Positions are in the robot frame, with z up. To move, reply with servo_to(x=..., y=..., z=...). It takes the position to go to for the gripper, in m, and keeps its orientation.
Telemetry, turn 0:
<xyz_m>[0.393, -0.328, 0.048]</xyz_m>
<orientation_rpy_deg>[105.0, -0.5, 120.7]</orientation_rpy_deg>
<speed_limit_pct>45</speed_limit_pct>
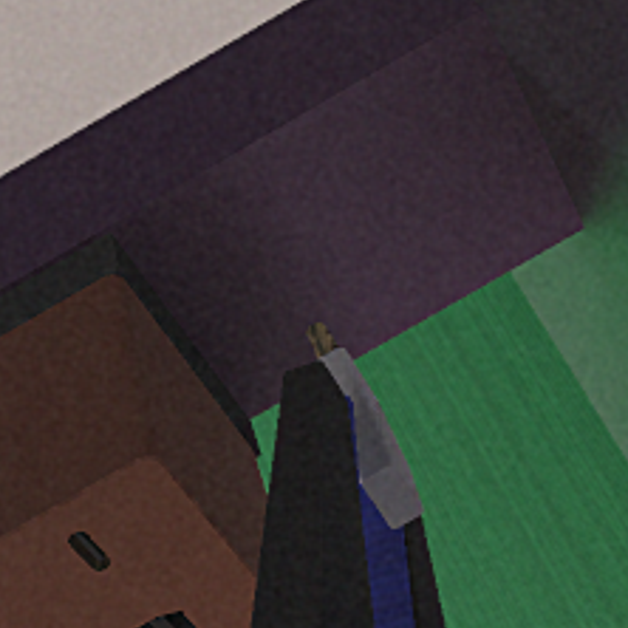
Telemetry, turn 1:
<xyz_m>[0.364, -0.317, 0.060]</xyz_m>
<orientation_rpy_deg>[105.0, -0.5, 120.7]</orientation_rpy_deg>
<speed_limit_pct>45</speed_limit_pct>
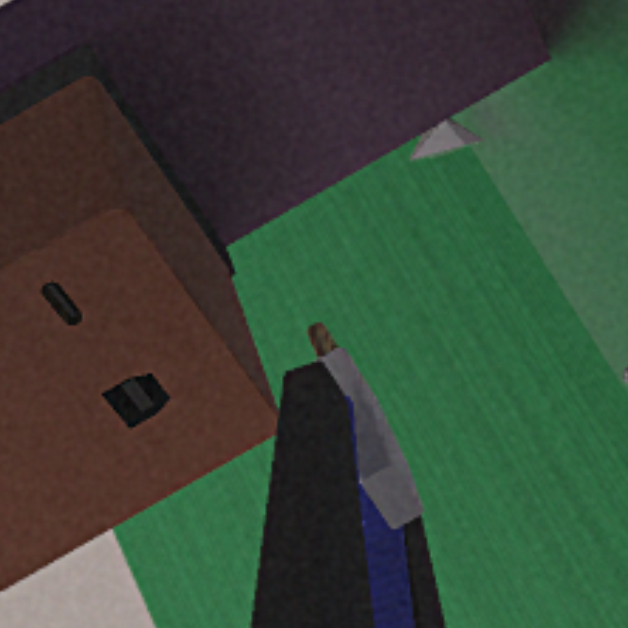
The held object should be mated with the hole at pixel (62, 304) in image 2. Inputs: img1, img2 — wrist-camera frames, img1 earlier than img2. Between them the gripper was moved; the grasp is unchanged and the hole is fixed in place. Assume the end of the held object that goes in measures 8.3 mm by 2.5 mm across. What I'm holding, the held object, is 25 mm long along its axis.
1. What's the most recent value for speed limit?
45%
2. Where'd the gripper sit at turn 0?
[0.393, -0.328, 0.048]
